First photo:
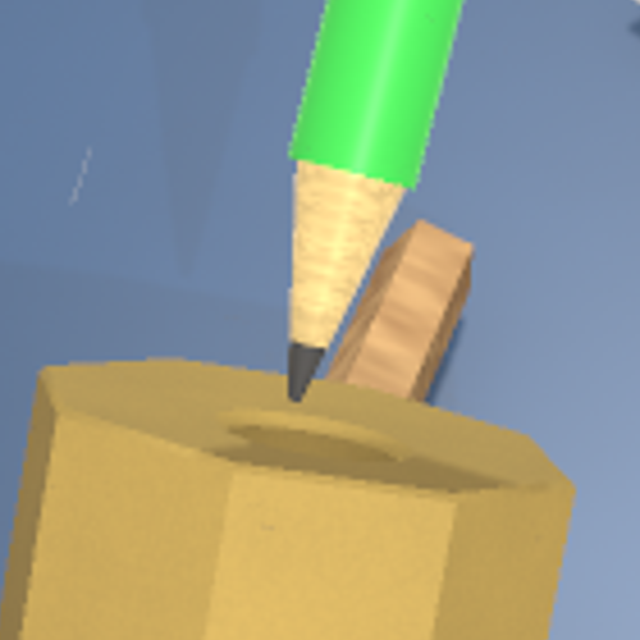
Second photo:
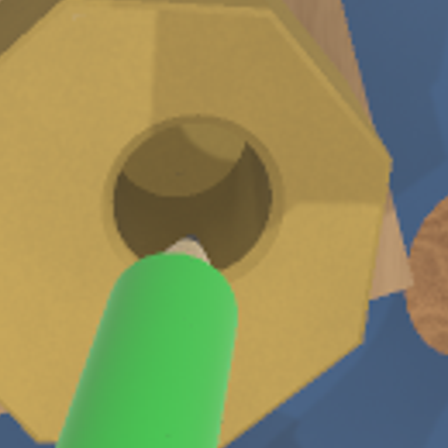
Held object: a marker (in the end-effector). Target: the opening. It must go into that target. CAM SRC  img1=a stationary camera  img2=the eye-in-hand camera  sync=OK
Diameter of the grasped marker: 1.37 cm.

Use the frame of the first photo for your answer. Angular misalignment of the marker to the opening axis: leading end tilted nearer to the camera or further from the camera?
nearer

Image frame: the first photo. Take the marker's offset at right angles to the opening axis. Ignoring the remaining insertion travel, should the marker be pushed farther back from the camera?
No.

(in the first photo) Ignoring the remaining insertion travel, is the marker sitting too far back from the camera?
Yes.

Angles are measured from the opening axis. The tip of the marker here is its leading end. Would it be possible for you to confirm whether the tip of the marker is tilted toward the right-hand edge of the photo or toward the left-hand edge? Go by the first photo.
It is tilted toward the left-hand edge.

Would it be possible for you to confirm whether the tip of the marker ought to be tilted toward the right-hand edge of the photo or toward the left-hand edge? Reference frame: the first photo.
It ought to be tilted toward the right-hand edge.

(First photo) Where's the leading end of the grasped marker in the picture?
[294, 400]

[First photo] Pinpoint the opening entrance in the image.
[313, 435]

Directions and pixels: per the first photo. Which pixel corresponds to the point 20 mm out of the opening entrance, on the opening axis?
[346, 248]

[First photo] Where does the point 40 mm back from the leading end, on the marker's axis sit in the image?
[388, 28]

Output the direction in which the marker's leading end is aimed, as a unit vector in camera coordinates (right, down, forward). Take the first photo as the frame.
[-0.25, 0.97, 0.06]

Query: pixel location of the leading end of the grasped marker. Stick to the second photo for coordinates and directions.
[191, 239]

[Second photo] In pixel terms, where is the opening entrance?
[192, 205]

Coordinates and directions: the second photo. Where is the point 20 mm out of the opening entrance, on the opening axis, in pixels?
[204, 263]

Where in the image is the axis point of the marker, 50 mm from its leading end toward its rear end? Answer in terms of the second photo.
[145, 416]

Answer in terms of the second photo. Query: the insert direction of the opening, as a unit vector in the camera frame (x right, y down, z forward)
[0.03, -0.47, 0.88]

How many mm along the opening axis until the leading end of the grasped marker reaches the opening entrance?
3 mm

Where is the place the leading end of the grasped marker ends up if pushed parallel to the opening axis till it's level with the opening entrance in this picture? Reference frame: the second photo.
[190, 231]

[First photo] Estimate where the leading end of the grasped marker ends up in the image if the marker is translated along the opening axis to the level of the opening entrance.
[289, 428]

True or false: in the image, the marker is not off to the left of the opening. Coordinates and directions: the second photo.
False

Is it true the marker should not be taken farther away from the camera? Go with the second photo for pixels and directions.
Yes

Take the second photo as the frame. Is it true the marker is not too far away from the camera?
No
